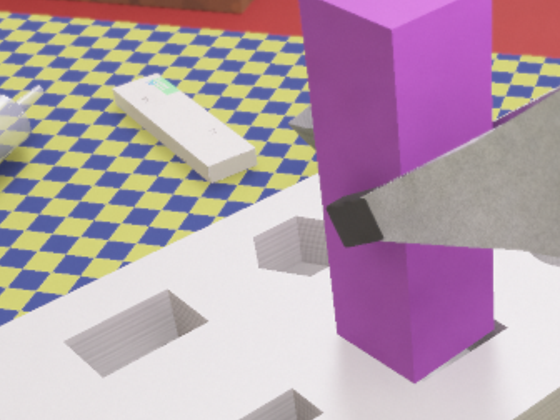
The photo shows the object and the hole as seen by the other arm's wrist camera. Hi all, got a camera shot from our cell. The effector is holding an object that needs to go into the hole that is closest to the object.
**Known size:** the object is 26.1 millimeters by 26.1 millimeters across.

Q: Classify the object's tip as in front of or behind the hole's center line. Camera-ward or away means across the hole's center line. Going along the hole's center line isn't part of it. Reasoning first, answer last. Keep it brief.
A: Leading end at (415, 331), hole at (427, 327)
Gap along the axis ≈ 0.5 mm
Pushed straight in, it lands at (415, 333)
Its miss has a component of 5.0 px toward the viewer
Scale that way ≈ 2.69 px/mm
Offset = 5.0 / 2.69 = 1.9 mm
So: in front
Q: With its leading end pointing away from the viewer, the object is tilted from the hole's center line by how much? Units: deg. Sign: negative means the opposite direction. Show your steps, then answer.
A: If it were straight, the object would be seen about 51° from end-on
It's seen about 51° from end-on
Its top leans 51 - 51 = 0°
So: 0
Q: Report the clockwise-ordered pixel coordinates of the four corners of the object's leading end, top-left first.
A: (336, 334), (416, 284), (494, 329), (414, 384)
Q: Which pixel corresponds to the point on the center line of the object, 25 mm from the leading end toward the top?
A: (410, 244)
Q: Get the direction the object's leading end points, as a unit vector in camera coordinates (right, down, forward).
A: [0.01, 0.78, 0.63]
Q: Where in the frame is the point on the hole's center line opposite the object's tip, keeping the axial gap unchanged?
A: (427, 326)
